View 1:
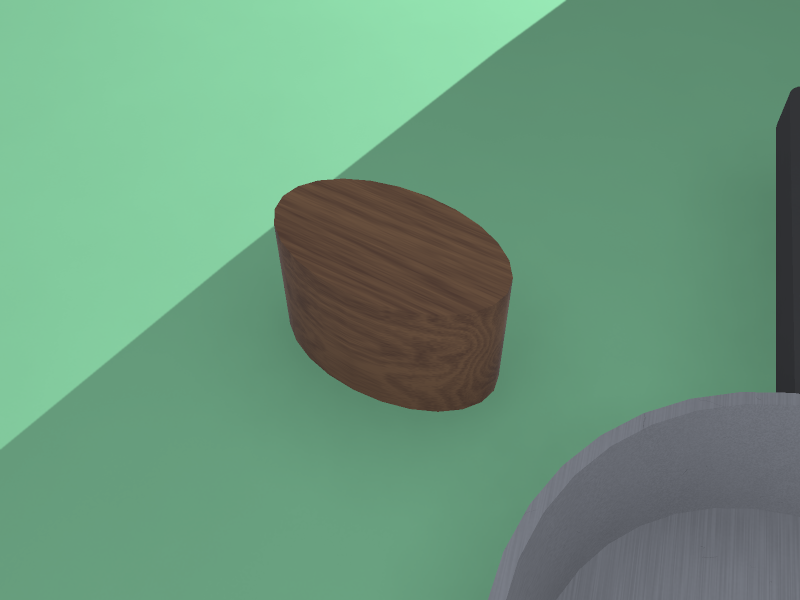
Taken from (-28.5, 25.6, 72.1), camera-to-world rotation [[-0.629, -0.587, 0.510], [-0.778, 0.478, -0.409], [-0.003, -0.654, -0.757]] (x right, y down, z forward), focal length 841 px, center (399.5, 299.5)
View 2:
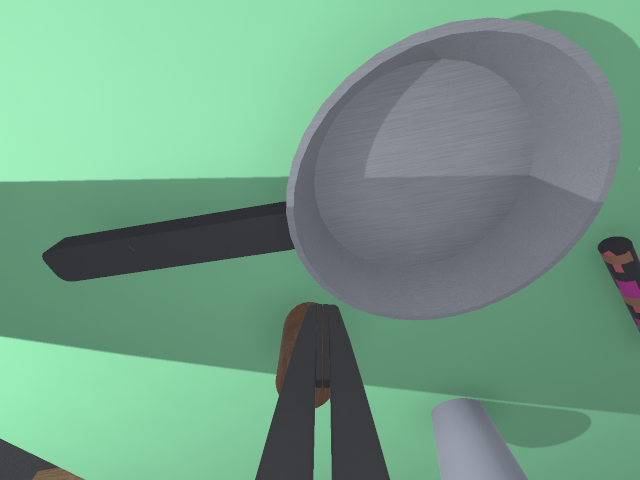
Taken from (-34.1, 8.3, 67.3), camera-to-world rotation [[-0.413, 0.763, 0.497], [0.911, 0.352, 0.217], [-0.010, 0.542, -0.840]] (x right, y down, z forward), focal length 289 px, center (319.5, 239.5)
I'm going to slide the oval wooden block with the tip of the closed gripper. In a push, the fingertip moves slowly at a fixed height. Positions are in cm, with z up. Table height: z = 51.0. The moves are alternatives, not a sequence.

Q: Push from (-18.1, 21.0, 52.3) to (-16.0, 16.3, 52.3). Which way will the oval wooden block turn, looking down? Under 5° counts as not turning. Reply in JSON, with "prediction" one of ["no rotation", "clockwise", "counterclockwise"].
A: {"prediction": "no rotation"}

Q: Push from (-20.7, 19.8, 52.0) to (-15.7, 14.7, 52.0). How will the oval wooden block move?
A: It slides, and turns counterclockwise by about 35° (seen from above).

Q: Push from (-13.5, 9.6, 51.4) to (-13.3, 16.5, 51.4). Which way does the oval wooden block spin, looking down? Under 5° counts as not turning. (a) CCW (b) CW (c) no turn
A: a

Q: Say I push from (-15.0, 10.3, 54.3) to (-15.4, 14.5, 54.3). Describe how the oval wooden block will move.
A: It slides along with almost no turn.

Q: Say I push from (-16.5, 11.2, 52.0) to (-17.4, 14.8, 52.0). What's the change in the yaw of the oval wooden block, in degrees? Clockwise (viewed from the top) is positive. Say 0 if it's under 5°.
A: 36

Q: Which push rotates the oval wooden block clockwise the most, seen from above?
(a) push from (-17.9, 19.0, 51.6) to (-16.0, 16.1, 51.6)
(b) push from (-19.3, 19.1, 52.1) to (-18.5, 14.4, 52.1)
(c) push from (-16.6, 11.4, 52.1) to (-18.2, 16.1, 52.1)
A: (c)

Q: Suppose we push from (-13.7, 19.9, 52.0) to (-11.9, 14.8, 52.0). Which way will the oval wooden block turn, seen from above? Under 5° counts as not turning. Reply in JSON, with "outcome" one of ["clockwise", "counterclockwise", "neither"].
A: {"outcome": "clockwise"}

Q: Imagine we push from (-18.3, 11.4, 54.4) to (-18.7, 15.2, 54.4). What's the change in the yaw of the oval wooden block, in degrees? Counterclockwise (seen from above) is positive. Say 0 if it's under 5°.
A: -25
